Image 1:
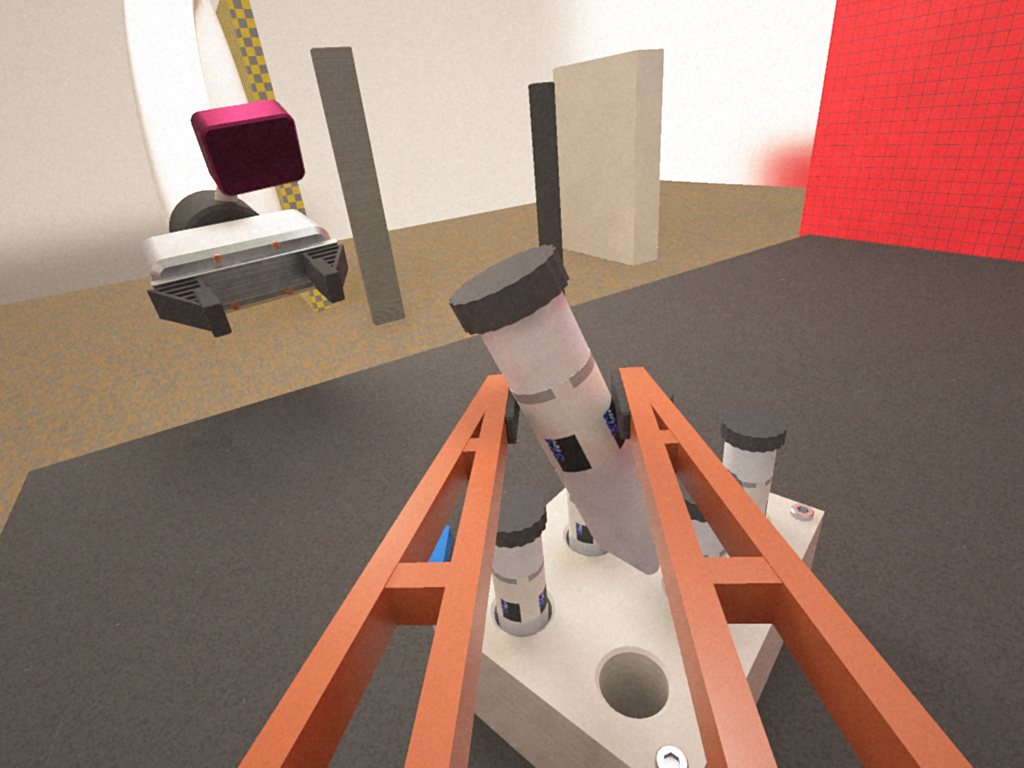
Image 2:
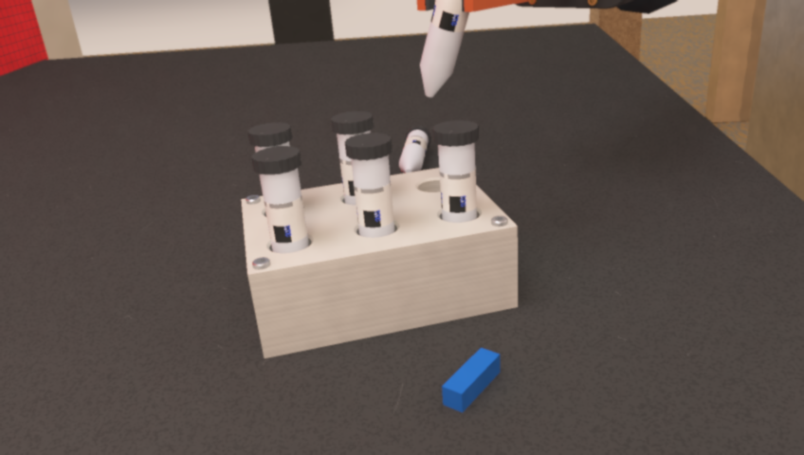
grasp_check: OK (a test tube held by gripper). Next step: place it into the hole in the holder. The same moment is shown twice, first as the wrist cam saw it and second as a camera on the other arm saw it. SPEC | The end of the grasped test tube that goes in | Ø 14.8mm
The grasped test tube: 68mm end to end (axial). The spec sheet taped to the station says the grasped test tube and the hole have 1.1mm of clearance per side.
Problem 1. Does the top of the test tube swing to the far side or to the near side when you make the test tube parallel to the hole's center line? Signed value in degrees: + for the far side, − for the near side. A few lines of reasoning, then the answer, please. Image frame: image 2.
If it were straight, the test tube would be seen about 76° from end-on
It's seen about 64° from end-on
Its top leans 76 - 64 = 12° to the near side, so its bottom points to the far side
So: 12
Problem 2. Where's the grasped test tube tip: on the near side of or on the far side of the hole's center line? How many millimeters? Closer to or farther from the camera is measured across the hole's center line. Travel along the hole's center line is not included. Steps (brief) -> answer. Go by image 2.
Image 2: bottom at (429, 95), hole at (435, 184)
Image 1: bottom at (650, 567), hole at (633, 681)
Let g be the gap along the axis, d the offset away from image 2's camera, and s the offset to the right in image 2
s ≈ -0.3 mm
In image 2 it looks 40.5 mm out along the axis: 0.93 g + 0.37 d = 40.5
In image 1 it looks 21.0 mm out along the axis: 0.54 g - 0.57 d - 0.61 s = 21.0
Solving: g = 42.2 mm, d = 3.4 mm
So: far side, 3.4 mm
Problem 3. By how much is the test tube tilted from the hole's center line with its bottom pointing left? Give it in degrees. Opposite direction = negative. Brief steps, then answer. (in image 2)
Bottom at (429, 95)
30 mm back along its center line: (445, 32)
If it were straight, that would be at (425, 26)
The difference has a component of 20.1 px right
At about 2.34 px/mm, that's 20.1 / 2.34 = 8.6 mm
Its top leans asin(8.6 / 30) = 17° that way, so its bottom points left
So: 17
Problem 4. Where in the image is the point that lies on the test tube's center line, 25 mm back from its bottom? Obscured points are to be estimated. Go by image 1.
(605, 478)
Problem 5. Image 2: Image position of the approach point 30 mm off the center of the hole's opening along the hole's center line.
(431, 123)
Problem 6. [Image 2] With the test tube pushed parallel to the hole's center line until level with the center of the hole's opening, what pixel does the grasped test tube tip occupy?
(434, 181)
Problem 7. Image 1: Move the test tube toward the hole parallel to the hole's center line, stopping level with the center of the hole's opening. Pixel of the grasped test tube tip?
(645, 691)
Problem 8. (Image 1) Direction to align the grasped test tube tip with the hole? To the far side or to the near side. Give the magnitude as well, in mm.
far side, 2.2 mm
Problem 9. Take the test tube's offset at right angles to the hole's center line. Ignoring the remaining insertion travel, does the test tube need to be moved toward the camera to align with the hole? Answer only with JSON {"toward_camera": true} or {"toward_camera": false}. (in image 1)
{"toward_camera": false}
